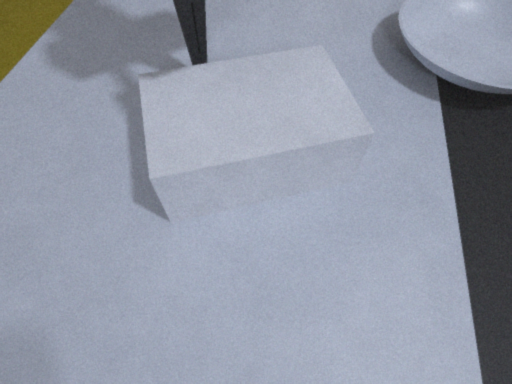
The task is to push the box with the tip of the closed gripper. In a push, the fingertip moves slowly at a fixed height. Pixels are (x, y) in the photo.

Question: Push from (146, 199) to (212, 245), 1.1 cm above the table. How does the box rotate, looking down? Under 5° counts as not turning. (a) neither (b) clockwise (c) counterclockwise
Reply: c
